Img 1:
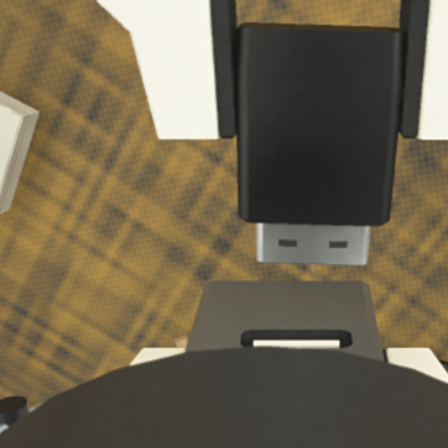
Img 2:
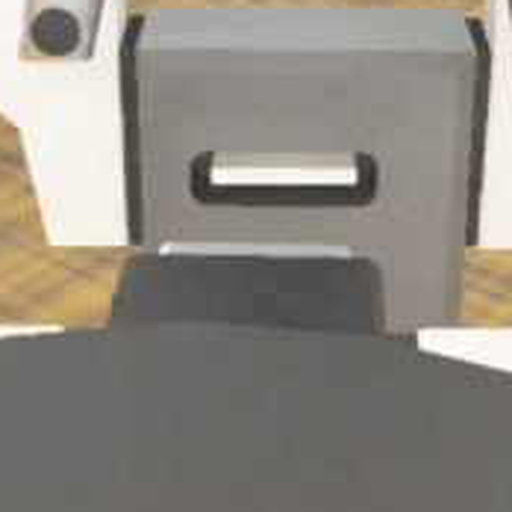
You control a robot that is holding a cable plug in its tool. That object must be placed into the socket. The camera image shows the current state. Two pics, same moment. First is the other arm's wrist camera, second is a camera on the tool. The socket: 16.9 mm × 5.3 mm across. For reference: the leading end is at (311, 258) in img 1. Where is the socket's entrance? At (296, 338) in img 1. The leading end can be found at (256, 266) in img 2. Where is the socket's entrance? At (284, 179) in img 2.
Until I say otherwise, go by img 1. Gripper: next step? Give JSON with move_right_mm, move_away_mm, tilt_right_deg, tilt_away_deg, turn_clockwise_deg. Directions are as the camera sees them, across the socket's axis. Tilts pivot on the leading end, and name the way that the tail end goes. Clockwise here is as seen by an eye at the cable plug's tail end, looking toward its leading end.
{"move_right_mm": -2.3, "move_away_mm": -3.1, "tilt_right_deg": -2, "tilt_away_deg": -2, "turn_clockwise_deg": 0}
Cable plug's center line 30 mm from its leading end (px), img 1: (320, 33)
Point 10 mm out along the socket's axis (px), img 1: (296, 279)
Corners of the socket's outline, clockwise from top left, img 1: (241, 329), (351, 329), (353, 347), (239, 347)
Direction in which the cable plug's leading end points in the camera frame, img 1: [-0.03, 0.87, 0.48]
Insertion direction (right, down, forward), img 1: [0.00, 0.86, 0.51]
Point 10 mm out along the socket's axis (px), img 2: (283, 224)
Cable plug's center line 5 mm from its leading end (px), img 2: (253, 294)
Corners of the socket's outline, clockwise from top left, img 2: (189, 151), (378, 152), (376, 207), (190, 206)
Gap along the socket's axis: 11.8 mm
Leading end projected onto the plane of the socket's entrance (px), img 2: (258, 210)
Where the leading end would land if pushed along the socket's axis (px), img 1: (311, 328)
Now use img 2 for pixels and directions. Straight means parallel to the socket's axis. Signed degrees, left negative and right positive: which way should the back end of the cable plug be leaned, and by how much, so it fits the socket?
+2°
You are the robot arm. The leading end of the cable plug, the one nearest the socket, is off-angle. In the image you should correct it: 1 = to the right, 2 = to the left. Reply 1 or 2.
2
